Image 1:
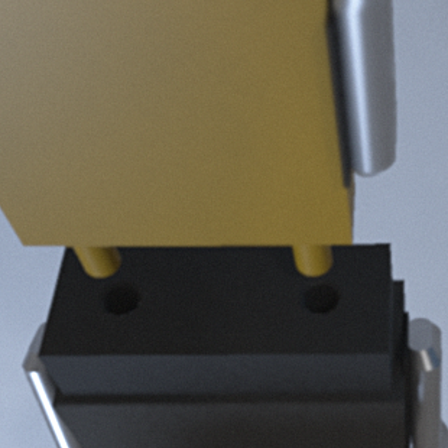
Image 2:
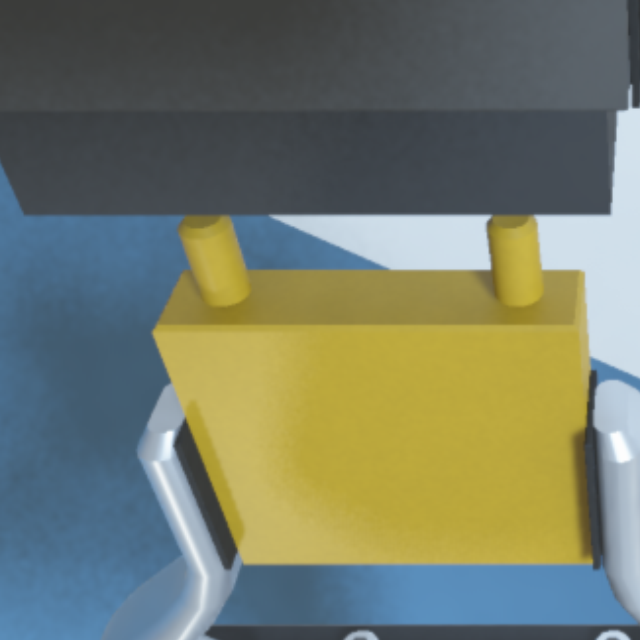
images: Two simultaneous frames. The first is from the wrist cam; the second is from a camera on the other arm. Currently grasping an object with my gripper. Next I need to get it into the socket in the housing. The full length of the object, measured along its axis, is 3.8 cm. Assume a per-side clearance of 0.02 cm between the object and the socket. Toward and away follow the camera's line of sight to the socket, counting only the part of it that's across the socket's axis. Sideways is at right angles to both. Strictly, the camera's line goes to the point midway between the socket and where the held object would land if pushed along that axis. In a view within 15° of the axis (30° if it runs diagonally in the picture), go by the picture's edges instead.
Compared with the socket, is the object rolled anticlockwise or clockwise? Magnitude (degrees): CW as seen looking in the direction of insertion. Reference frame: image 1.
0 degrees
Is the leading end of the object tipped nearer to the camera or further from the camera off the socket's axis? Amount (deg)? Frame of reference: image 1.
0 degrees
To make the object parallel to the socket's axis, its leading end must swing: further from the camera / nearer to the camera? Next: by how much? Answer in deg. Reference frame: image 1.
0 degrees
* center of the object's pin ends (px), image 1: (209, 265)
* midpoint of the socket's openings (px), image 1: (220, 297)
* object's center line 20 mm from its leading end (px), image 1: (163, 129)
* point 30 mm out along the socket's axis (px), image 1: (151, 95)
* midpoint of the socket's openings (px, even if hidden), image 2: (341, 151)
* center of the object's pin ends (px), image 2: (356, 218)
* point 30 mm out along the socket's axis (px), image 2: (404, 434)
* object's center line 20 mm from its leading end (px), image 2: (397, 403)
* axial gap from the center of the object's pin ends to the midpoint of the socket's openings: 6.0 mm
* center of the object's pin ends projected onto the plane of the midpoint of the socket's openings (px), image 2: (341, 151)
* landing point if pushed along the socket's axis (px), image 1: (220, 297)
